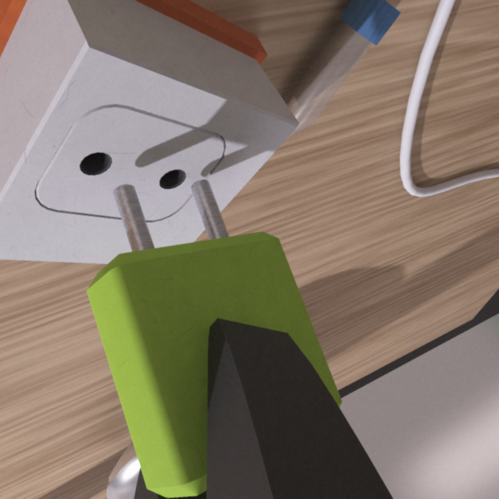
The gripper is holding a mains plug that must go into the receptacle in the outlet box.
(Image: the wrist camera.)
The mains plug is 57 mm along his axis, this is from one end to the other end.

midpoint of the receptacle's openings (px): (136, 172)
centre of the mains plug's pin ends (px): (163, 185)
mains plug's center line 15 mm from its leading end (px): (186, 250)
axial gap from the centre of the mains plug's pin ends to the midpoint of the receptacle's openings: 3 mm
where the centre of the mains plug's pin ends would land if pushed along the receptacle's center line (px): (158, 175)
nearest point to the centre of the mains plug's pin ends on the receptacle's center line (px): (141, 182)
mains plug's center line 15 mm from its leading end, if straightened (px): (189, 240)
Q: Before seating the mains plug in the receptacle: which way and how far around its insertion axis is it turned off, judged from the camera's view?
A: counterclockwise 10°
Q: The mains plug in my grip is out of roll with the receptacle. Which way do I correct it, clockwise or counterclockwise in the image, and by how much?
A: Clockwise, by 10°.
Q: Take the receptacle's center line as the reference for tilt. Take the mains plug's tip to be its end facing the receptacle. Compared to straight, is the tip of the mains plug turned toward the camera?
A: Yes
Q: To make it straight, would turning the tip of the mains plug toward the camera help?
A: No
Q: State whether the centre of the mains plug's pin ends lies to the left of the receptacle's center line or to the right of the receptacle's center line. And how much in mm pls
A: right, 4 mm
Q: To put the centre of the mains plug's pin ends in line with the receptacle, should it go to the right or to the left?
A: left
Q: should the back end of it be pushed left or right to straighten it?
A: right
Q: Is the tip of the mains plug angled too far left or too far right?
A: Too far right
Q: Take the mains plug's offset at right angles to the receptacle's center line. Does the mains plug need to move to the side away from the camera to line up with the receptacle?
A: No
